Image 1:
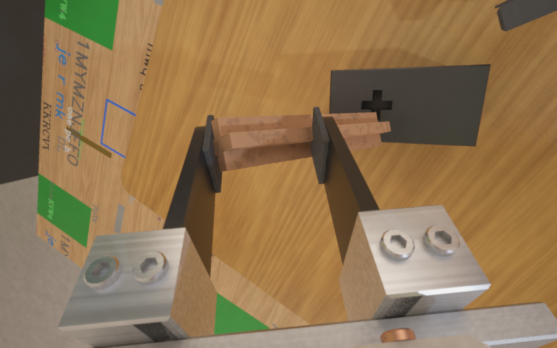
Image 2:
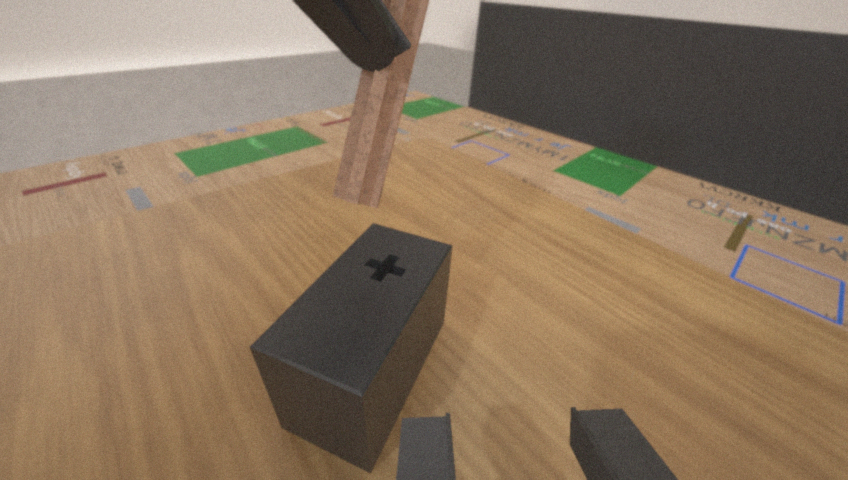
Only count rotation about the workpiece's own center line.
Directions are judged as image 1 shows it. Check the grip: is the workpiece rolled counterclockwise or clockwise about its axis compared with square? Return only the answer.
Counterclockwise

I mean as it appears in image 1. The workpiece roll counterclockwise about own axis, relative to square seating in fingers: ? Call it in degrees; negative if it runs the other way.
9

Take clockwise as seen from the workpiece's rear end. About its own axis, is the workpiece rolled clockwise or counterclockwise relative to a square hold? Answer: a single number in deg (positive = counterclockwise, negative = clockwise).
9
